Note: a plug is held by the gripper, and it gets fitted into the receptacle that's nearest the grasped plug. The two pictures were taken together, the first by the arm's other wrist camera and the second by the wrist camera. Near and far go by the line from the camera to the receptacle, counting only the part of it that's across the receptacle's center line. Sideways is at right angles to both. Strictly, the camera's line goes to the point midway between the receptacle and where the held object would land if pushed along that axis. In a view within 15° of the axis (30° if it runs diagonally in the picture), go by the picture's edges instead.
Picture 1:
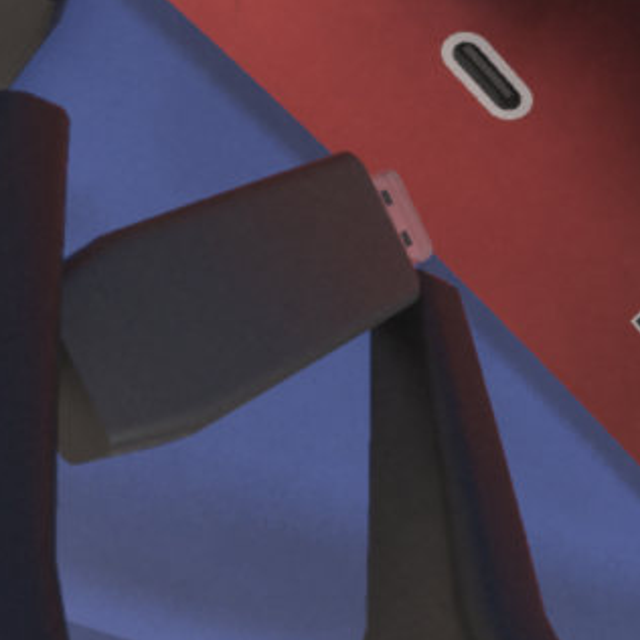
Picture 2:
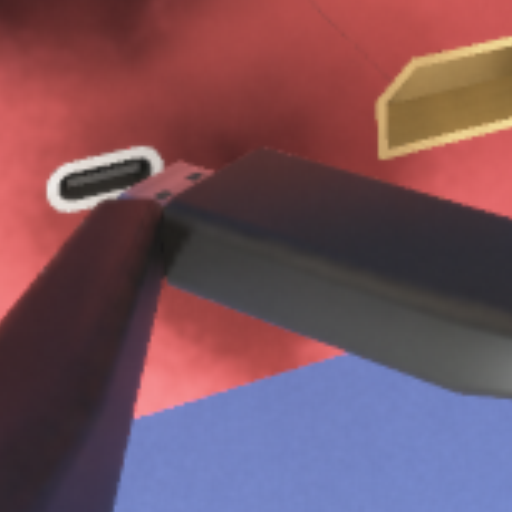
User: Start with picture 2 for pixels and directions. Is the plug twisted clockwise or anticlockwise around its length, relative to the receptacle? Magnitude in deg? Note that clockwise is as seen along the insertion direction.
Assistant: 1.9 deg clockwise
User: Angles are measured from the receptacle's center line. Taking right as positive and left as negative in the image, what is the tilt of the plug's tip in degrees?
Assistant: -28.0°
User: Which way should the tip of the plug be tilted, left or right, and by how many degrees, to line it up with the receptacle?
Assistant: Right, 28.0 degrees
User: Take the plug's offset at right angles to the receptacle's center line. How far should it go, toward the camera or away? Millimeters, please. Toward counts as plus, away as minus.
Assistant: -6 mm
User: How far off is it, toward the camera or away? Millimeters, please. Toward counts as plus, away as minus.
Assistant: +6 mm
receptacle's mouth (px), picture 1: (487, 76)
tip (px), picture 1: (405, 214)
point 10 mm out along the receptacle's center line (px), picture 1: (472, 141)
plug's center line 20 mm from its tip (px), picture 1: (256, 283)
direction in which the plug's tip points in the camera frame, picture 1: [0.64, -0.31, 0.70]
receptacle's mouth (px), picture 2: (105, 178)
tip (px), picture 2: (148, 190)
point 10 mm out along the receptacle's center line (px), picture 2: (135, 229)
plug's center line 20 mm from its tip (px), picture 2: (353, 258)
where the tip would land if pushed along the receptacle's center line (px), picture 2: (100, 115)
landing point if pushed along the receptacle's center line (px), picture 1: (437, 106)
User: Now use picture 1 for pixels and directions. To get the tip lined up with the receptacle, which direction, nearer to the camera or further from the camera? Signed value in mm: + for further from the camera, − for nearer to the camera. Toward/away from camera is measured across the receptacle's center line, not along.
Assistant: -5
